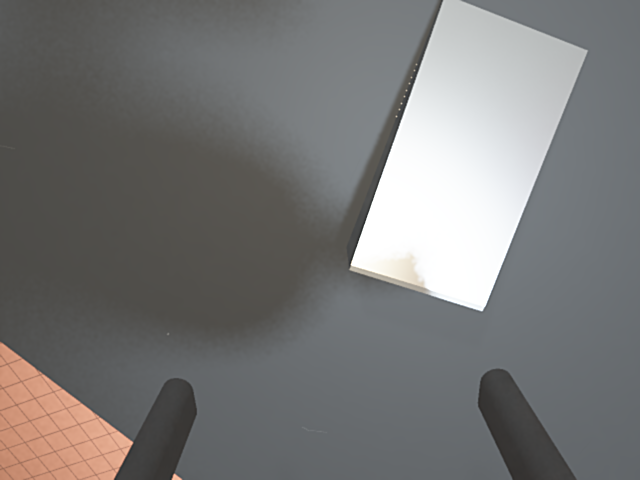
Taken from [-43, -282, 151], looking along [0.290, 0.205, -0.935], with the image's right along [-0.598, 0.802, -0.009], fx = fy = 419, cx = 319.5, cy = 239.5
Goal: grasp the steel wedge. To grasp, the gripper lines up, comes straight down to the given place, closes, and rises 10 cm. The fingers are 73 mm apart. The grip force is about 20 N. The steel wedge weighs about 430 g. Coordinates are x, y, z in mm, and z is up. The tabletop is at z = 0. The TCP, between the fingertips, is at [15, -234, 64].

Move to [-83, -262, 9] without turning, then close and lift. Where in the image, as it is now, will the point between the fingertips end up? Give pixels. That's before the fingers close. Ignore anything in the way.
[458, 10]

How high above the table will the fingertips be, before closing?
9 mm

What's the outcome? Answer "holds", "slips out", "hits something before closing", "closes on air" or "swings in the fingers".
closes on air
